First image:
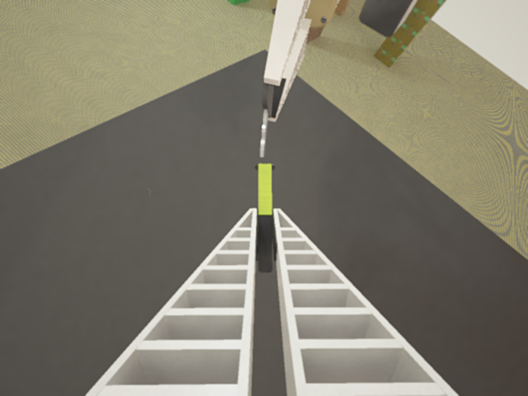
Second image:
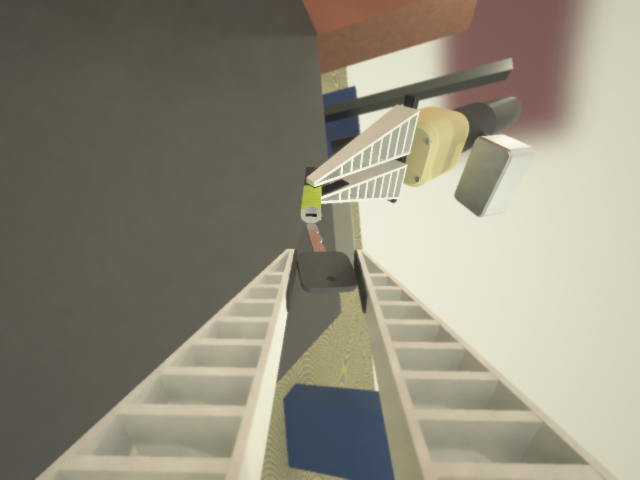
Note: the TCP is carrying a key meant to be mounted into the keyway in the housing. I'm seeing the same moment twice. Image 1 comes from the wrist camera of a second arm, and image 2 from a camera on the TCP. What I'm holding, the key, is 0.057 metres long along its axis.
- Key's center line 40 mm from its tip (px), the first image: (267, 97)
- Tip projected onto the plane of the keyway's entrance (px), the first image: (262, 167)
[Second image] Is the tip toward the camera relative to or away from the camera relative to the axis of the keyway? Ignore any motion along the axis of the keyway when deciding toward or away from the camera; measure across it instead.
Away
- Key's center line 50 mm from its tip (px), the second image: (329, 279)
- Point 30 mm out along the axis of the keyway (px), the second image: (308, 246)
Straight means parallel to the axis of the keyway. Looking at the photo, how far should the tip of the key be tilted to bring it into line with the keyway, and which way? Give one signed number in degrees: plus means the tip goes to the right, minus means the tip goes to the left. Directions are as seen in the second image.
11.6°
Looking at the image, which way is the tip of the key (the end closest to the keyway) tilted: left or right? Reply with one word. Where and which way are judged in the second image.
left
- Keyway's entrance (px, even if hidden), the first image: (264, 167)
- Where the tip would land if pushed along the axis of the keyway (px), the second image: (311, 217)
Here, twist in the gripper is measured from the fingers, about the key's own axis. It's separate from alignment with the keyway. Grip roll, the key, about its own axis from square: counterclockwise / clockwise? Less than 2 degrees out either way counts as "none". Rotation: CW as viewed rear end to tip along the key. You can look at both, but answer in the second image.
Clockwise
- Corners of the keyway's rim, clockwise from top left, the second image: (305, 213), (316, 213), (316, 216), (305, 216)
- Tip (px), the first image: (262, 157)
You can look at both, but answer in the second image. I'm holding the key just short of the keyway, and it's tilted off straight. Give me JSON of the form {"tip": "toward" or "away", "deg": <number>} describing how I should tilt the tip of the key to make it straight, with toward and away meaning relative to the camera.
{"tip": "toward", "deg": 6.1}
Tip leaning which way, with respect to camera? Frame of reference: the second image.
Away from the camera.
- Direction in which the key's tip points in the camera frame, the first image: [-0.09, 0.99, -0.08]
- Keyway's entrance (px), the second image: (311, 215)
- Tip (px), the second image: (310, 224)
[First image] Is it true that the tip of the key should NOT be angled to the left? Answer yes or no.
yes
